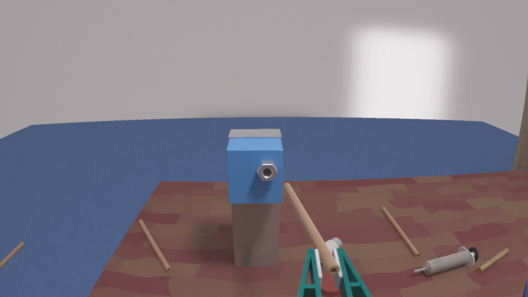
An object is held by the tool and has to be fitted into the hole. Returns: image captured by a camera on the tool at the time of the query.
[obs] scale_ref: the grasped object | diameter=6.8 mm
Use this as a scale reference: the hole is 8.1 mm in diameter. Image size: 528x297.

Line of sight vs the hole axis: 23°
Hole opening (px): (267, 172)

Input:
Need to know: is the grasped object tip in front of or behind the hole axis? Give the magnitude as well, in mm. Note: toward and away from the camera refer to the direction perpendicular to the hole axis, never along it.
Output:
14.9 mm behind

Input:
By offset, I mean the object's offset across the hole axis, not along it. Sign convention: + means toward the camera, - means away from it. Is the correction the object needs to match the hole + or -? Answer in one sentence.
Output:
The correction is +.
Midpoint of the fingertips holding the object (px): (324, 255)

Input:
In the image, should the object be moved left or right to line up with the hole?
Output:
Left

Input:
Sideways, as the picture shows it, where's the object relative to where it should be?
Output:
Too far right
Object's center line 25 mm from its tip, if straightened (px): (289, 199)
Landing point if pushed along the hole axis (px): (286, 185)
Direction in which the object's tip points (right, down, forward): [-0.11, -0.20, 0.97]

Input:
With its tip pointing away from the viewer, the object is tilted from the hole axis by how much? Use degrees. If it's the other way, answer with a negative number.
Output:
6

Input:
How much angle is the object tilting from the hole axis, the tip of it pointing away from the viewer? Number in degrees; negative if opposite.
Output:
6
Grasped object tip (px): (286, 186)
